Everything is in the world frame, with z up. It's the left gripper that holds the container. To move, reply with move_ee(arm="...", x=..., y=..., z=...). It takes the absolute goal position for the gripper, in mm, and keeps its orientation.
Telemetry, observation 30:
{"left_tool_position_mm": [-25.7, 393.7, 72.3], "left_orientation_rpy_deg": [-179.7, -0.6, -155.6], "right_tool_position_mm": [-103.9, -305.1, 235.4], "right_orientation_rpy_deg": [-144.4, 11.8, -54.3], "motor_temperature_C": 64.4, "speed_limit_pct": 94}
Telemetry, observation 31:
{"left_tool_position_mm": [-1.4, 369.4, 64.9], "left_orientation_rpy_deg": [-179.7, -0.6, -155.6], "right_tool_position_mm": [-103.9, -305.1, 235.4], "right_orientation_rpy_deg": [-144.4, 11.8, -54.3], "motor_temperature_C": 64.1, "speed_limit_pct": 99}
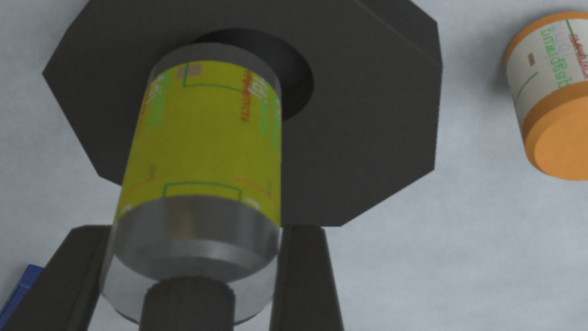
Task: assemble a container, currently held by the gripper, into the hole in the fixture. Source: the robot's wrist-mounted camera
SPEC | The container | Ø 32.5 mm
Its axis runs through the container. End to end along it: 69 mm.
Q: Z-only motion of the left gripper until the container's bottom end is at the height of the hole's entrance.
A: move_ee(arm="left", x=-1.4, y=369.4, z=61.4)
